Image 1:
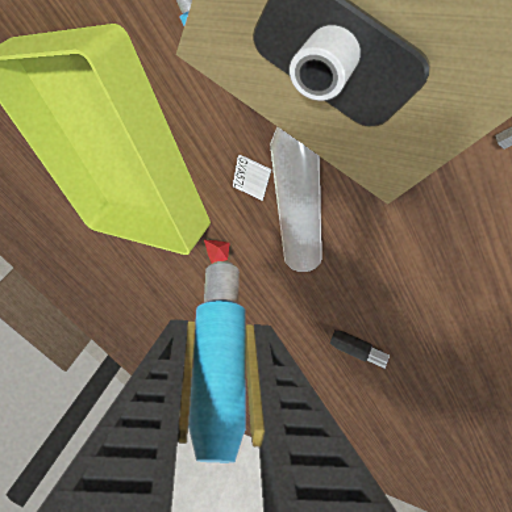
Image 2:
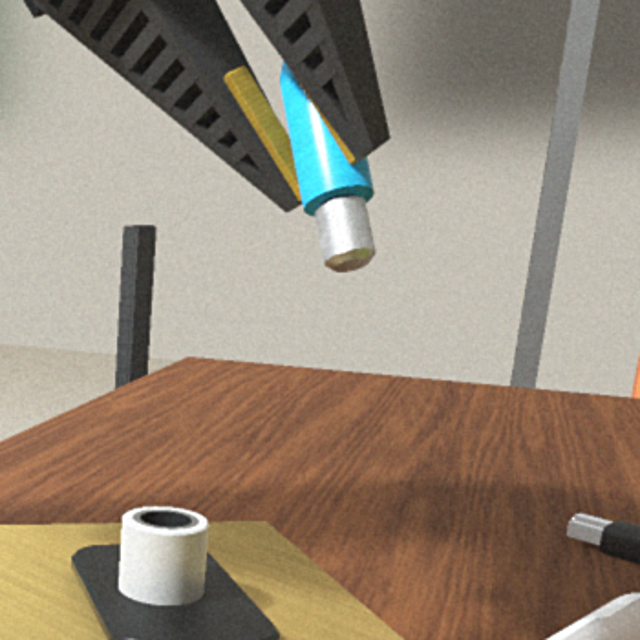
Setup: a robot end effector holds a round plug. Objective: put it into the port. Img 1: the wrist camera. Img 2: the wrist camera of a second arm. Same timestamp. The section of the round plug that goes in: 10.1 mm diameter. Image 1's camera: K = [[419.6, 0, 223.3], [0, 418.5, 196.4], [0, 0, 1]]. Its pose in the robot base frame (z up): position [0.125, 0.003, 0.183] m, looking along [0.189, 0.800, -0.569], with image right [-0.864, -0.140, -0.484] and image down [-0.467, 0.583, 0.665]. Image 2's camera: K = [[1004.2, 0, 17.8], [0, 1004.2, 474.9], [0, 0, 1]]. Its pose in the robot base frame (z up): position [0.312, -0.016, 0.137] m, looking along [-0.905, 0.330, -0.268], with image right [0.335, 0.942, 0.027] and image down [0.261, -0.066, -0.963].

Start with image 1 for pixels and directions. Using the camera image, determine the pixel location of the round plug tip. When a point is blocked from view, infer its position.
[222, 266]
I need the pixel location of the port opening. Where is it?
[315, 75]
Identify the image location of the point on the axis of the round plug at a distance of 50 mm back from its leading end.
[215, 459]
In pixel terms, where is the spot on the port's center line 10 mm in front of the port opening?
[303, 93]
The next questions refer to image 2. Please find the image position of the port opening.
[165, 519]
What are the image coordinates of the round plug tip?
[351, 265]
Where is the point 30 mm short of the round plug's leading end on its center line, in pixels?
[324, 130]
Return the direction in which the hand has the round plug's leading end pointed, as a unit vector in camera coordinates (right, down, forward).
[0.12, 0.98, -0.18]
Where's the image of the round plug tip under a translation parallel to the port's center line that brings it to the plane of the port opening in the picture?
[324, 501]
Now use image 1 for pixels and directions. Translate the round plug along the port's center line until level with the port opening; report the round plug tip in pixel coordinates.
[287, 164]
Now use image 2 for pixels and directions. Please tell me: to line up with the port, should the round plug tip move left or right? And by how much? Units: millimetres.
Left, 32 mm
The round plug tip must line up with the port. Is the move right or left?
Left
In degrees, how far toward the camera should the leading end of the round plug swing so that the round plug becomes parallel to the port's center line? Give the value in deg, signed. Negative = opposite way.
-23.7
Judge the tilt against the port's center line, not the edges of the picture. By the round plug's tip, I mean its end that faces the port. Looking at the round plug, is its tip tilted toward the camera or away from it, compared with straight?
toward
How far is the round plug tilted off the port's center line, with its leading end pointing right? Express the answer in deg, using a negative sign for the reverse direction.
14.4
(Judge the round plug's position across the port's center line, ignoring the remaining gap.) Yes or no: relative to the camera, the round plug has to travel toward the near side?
Yes
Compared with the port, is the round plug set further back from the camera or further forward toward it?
Further back
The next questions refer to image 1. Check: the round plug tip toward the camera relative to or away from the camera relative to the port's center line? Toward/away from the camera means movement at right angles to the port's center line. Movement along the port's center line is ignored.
Away
